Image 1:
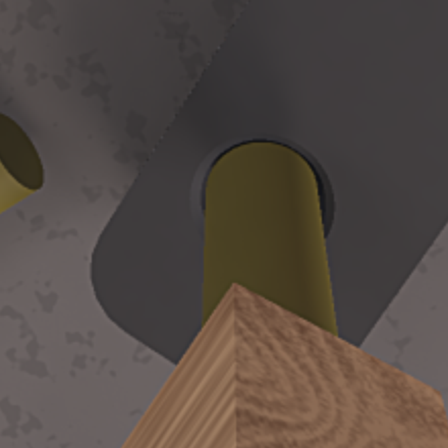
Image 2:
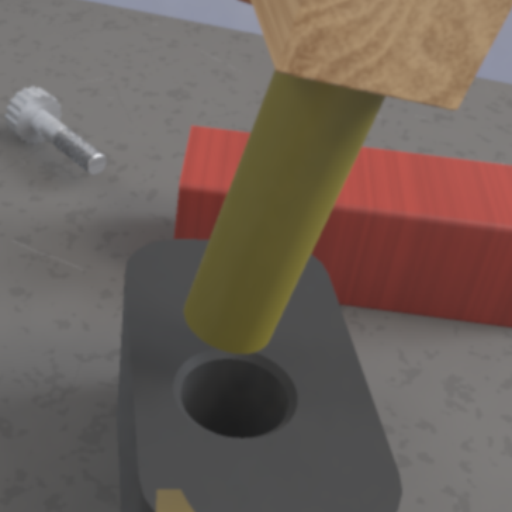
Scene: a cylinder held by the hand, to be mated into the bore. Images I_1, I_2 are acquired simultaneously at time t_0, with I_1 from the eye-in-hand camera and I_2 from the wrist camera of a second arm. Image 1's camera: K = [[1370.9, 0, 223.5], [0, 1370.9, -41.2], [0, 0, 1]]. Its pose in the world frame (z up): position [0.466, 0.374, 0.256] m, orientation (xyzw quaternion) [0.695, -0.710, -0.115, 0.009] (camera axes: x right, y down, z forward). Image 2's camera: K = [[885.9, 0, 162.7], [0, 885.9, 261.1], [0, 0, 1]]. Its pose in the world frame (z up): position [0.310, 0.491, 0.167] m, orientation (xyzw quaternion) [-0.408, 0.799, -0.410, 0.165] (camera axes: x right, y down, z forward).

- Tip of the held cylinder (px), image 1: (261, 193)
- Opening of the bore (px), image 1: (261, 203)
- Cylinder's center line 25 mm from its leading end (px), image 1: (266, 279)
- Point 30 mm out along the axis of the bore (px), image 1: (236, 278)
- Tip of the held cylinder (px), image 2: (227, 320)
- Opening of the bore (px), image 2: (235, 391)
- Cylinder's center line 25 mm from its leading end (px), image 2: (273, 214)
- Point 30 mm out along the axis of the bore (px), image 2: (256, 266)
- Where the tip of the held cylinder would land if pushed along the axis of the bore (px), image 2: (220, 368)
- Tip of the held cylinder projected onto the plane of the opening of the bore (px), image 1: (270, 166)

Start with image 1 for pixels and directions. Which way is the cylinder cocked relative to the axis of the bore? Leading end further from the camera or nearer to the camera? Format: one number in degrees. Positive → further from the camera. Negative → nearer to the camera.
-4

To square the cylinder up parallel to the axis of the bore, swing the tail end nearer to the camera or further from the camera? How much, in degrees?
4° nearer

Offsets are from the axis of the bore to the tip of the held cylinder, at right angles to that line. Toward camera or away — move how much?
6 mm away from the camera.

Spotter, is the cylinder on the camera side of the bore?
Yes
